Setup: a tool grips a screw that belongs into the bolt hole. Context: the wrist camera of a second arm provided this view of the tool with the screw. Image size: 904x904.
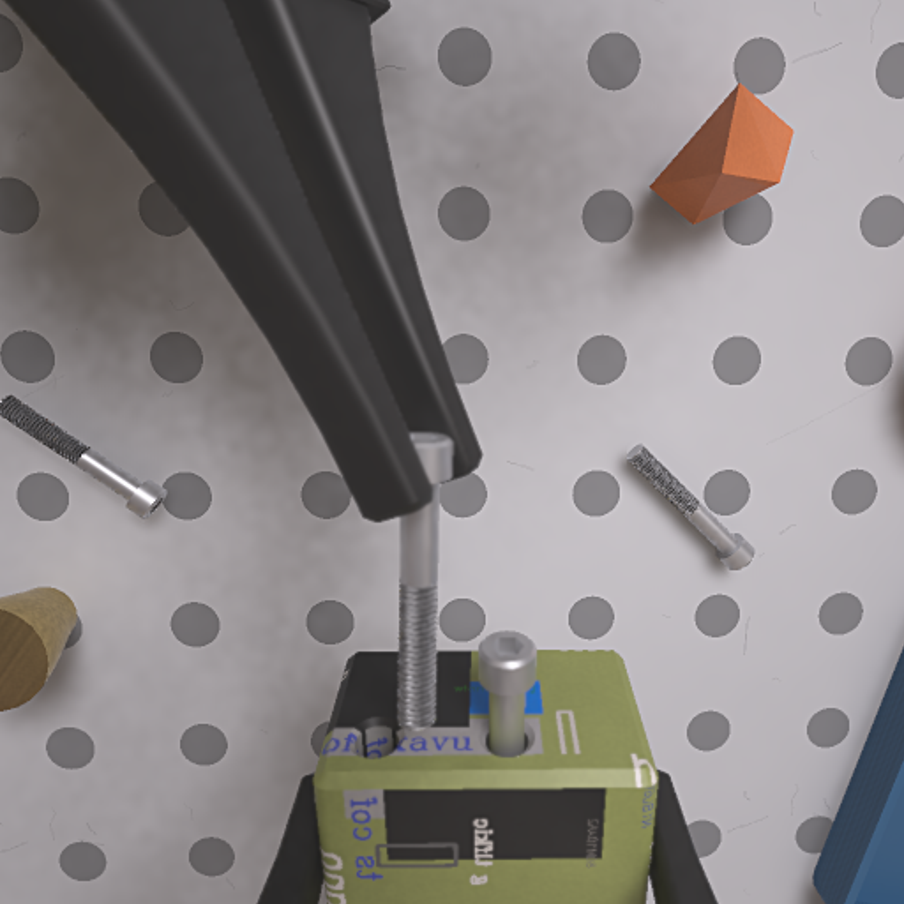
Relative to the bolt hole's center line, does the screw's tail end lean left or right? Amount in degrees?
right, 3°

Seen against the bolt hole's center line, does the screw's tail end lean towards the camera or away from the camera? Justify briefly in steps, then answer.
Tip at [416, 720]
30 mm back along its center line: [419, 500]
If it were straight, that would be at [407, 513]
The difference has a component of 14.5 px away from the camera
At about 3.57 px/mm, that's 14.5 / 3.57 = 4.1 mm
Its tail end leans asin(4.1 / 30) = 8° that way, so its tip points towards the camera
Answer: away

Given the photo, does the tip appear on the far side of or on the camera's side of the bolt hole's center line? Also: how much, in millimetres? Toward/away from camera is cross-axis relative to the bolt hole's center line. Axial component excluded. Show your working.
Tip at [416, 720], bolt hole at [376, 737]
Gap along the axis ≈ 5.9 mm
Pushed straight in, it lands at [418, 755]
Its miss has a component of 24.0 px towards the camera
Scale that way ≈ 5.49 px/mm
Offset = 24.0 / 5.49 = 4.4 mm
Answer: camera's side, 4.4 mm
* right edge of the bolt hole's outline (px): [398, 734]
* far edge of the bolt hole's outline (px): [376, 721]
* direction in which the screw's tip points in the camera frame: [-0.03, 0.98, 0.18]
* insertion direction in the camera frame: [0.01, 0.95, 0.32]
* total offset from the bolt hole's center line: 7.0 mm
